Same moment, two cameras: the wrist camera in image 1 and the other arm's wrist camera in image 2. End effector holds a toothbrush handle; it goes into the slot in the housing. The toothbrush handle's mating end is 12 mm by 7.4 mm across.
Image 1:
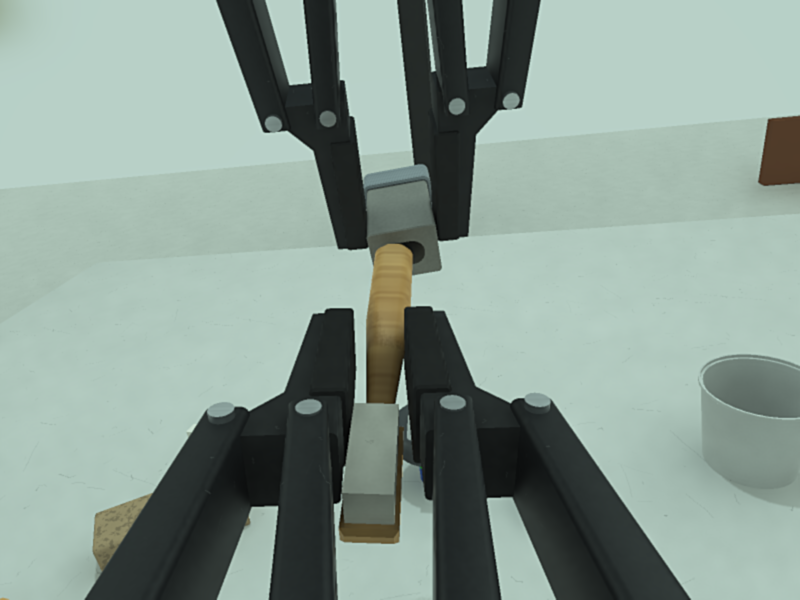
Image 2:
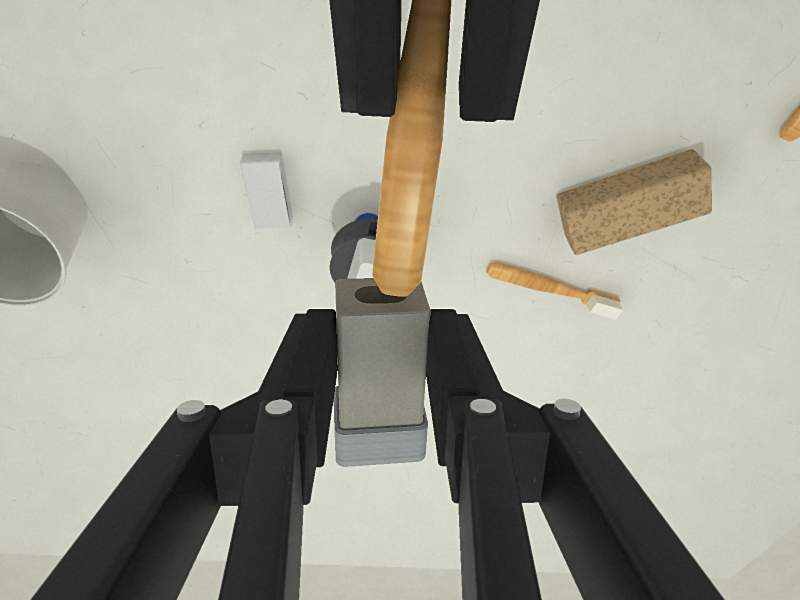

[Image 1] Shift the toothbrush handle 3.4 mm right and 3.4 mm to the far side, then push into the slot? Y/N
No. Swing the toothbrush handle's rear end 5° right, pivoting on its leading end. Twist it 10° counterclockwise, as seen from its rear end. Then make that move, and push it straight in.
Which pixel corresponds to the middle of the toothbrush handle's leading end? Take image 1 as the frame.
(394, 249)
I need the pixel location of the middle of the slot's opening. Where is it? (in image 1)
(405, 253)
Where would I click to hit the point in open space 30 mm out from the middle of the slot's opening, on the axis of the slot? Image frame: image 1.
(410, 305)
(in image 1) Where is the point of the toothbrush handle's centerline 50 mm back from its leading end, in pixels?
(385, 353)
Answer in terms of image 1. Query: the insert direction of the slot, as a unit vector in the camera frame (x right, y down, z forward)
[-0.05, -0.56, 0.82]
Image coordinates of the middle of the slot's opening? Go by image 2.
(381, 294)
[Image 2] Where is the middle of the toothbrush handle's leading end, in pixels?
(395, 291)
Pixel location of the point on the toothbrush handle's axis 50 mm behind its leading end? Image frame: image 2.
(422, 72)
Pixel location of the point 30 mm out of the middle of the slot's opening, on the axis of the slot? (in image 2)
(383, 178)
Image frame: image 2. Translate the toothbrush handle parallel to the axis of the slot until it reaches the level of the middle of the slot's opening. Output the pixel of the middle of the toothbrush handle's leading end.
(394, 301)
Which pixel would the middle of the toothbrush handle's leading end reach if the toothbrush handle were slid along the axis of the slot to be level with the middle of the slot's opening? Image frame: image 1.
(394, 245)
